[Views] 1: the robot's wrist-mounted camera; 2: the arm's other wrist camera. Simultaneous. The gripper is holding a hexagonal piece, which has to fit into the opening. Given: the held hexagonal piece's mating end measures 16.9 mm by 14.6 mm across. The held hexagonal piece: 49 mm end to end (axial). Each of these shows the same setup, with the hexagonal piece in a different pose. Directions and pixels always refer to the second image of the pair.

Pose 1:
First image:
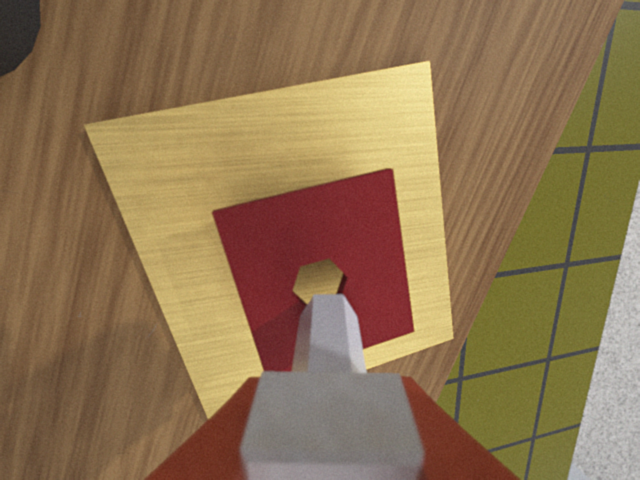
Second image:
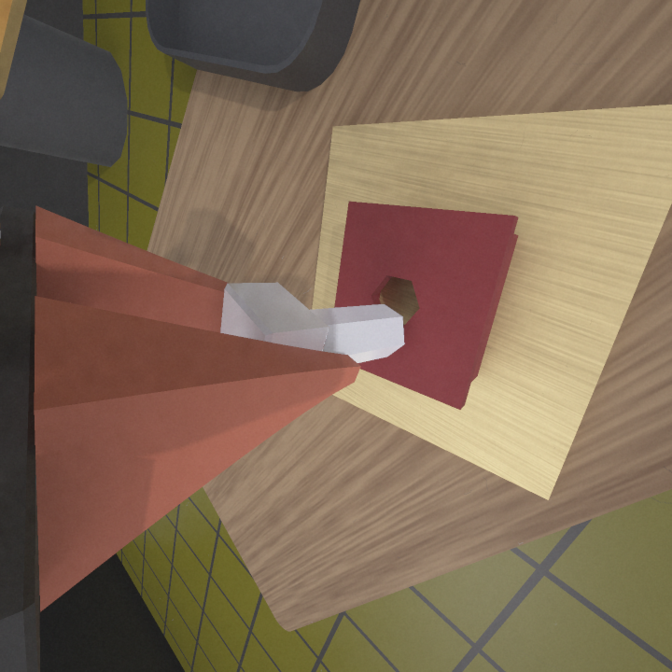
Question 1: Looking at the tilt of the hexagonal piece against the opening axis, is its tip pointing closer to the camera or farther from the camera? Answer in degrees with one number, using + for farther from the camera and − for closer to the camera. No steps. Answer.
-13
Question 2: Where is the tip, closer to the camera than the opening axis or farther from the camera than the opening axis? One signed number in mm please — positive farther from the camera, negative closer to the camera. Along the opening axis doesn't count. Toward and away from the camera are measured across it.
4.4
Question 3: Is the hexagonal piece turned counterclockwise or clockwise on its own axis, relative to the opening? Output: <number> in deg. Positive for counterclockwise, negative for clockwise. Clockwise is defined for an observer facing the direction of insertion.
-12
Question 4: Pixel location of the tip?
[385, 330]
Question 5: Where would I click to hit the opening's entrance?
[394, 301]

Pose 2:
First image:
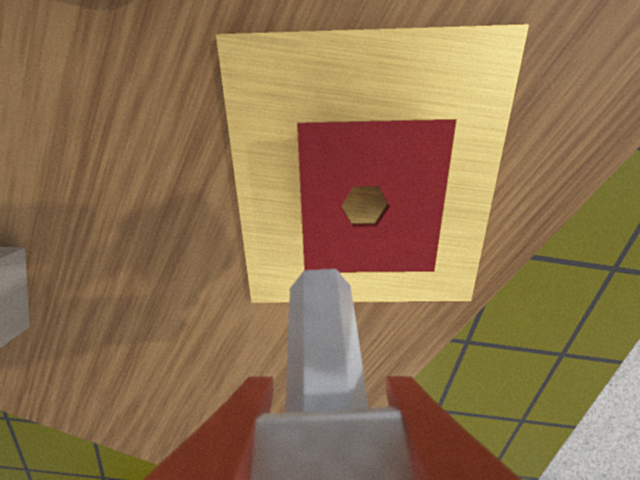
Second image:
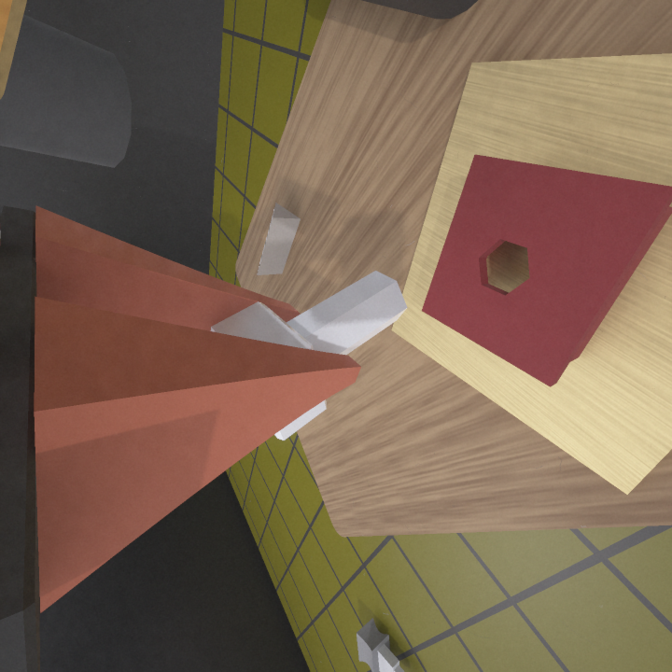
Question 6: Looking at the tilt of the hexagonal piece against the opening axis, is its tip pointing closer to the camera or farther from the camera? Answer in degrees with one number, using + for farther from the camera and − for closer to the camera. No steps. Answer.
-8
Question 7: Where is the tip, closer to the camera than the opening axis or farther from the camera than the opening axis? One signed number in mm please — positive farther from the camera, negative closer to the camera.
20.2
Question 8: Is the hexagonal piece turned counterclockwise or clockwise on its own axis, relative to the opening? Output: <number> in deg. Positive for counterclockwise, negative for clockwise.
0
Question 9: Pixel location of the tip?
[386, 295]
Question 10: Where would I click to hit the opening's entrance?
[502, 267]

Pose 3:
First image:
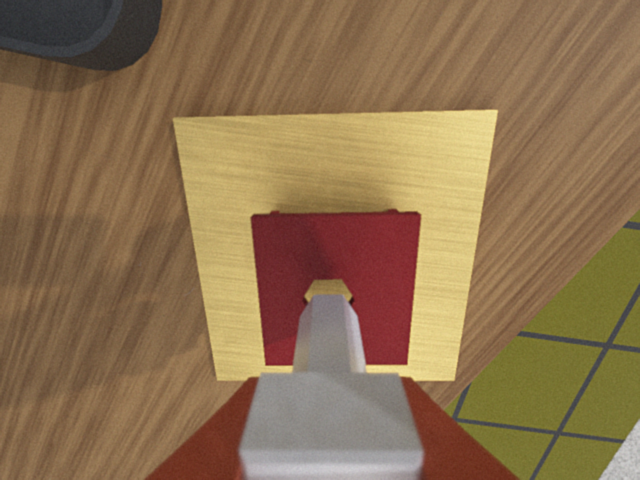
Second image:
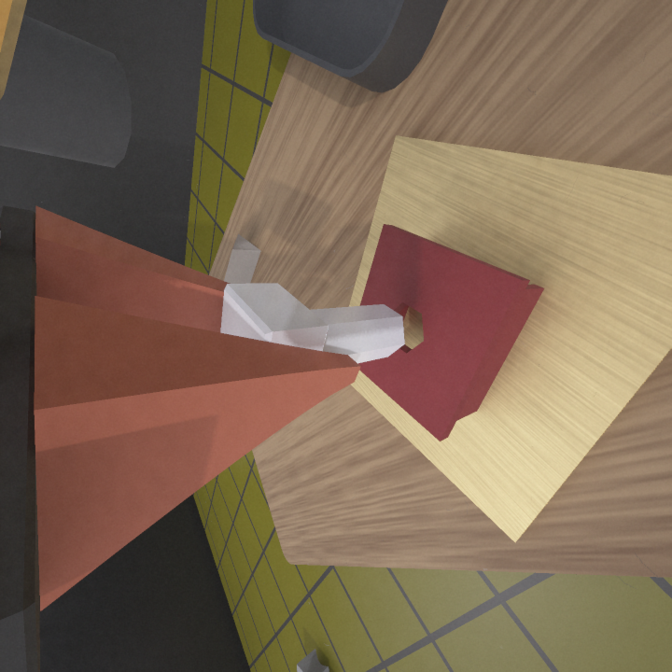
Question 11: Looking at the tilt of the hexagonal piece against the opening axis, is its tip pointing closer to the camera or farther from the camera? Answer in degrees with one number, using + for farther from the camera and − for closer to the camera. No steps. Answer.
0
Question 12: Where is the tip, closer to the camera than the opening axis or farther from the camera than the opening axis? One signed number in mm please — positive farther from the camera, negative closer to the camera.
0.0
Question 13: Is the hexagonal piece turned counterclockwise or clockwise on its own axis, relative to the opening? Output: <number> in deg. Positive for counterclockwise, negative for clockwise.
0
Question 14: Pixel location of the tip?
[385, 330]
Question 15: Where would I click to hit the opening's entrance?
[404, 327]

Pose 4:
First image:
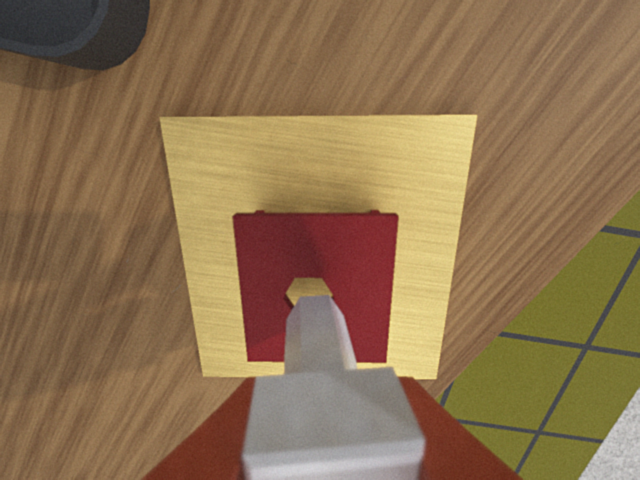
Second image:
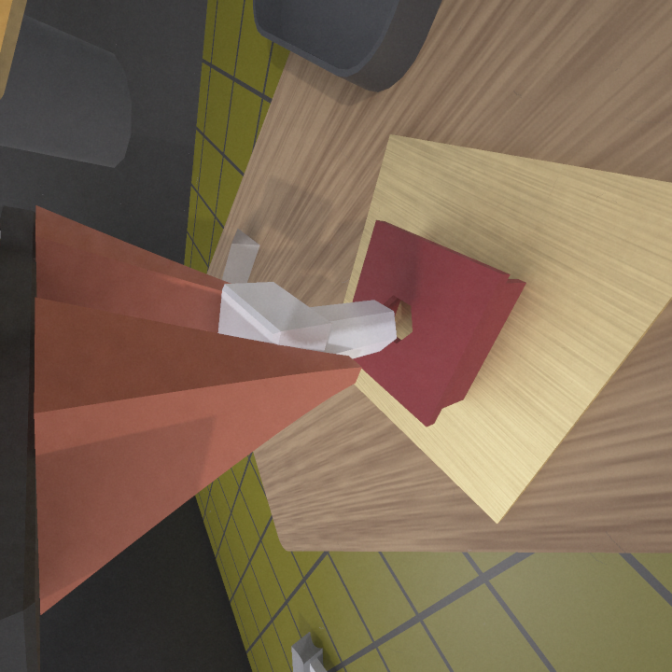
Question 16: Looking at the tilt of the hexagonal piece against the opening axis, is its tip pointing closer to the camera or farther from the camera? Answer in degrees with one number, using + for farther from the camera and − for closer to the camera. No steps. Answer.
5
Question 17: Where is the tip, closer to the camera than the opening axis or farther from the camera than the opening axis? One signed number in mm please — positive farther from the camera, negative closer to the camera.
-2.2
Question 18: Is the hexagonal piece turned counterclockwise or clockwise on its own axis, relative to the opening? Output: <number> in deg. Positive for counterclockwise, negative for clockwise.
1
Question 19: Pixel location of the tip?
[377, 325]
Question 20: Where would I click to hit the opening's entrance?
[394, 319]

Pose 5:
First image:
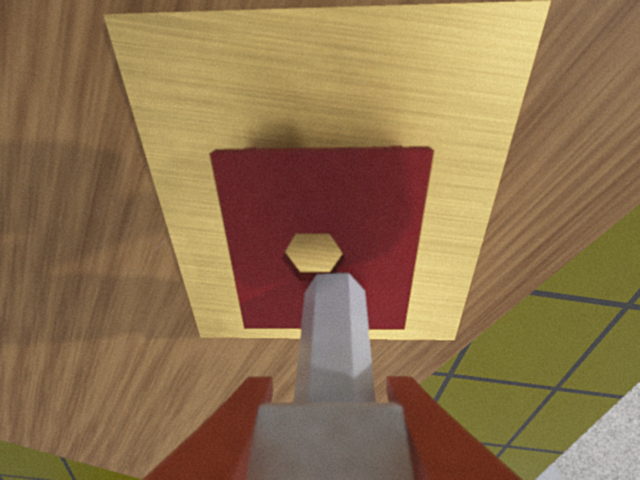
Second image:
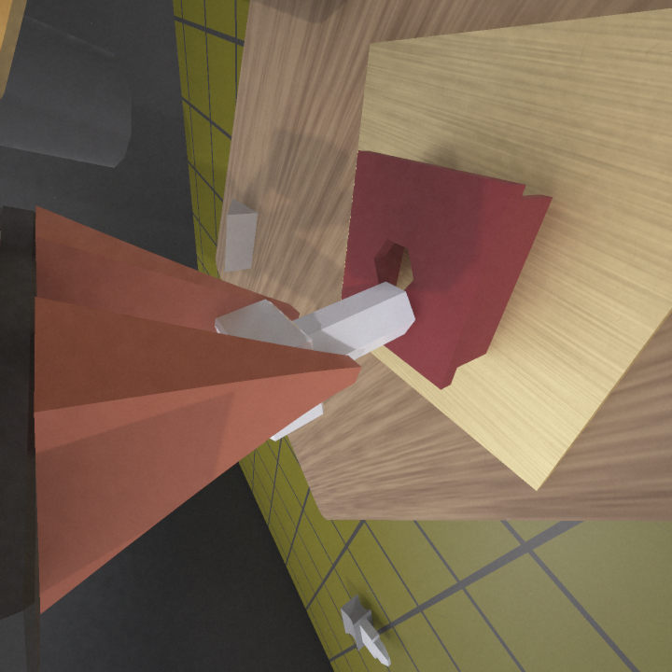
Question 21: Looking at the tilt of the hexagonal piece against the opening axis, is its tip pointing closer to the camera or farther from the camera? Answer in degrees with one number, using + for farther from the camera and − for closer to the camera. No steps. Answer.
-6
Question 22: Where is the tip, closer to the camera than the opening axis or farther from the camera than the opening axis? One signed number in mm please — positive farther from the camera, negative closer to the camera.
0.9
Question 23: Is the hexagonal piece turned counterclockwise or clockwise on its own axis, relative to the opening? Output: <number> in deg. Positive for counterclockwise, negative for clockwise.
4
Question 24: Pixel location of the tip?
[395, 308]
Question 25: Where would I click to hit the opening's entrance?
[392, 268]

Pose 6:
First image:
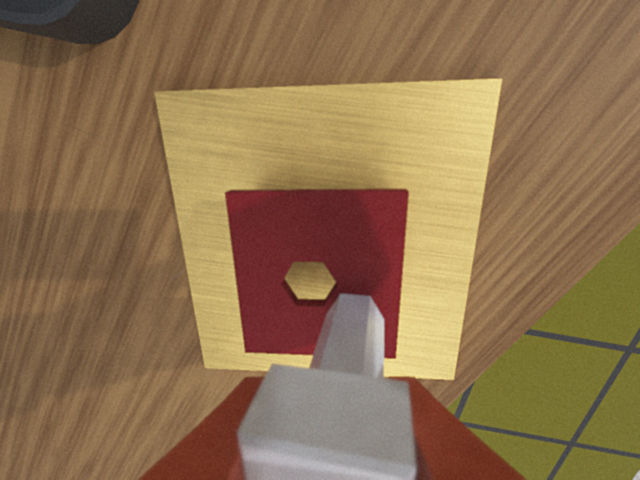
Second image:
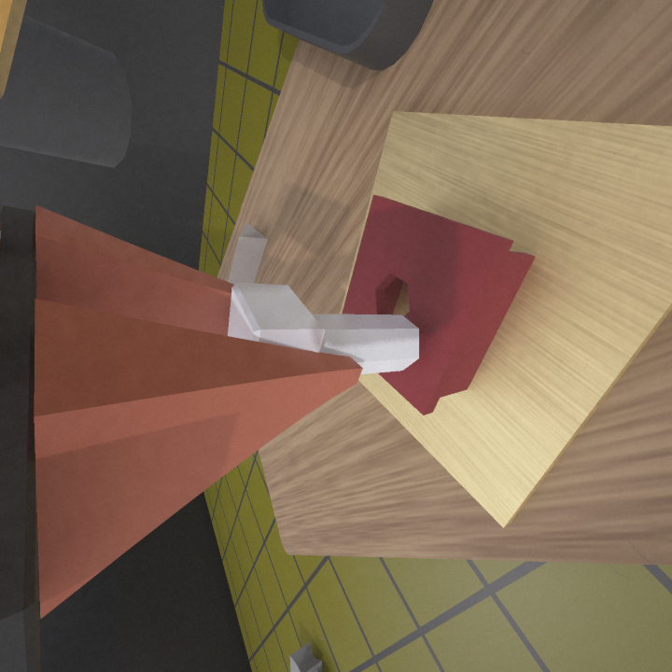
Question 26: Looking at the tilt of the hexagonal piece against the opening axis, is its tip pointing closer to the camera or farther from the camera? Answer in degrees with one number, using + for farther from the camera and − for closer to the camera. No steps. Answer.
-6
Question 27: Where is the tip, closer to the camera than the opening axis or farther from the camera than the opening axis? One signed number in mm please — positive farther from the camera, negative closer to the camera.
-7.8
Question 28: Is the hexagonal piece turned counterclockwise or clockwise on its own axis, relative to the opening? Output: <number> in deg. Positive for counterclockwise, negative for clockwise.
0
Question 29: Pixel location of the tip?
[402, 342]
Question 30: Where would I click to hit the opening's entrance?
[391, 299]
